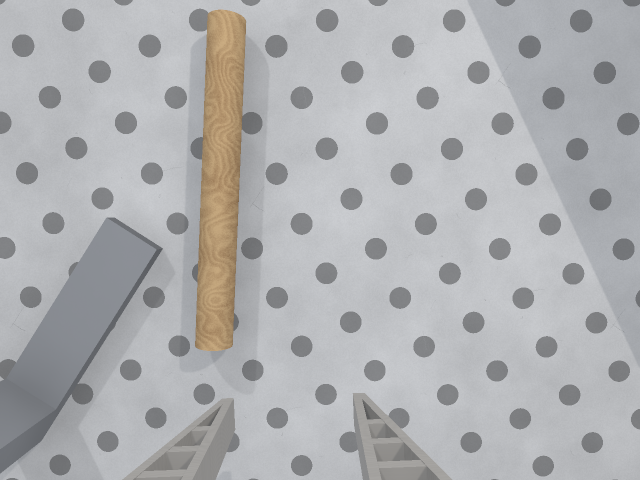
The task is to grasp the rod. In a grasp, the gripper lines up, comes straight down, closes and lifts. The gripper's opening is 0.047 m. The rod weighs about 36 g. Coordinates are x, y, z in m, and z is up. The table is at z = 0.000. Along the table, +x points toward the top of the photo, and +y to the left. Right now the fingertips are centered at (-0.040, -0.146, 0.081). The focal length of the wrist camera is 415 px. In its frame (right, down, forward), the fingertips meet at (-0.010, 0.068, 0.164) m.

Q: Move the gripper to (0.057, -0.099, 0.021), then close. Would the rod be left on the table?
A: Yes

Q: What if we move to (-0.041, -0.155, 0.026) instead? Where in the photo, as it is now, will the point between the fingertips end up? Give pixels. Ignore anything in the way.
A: (318, 364)

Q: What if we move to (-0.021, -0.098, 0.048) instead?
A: (196, 339)

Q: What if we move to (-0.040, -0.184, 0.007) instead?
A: (369, 352)
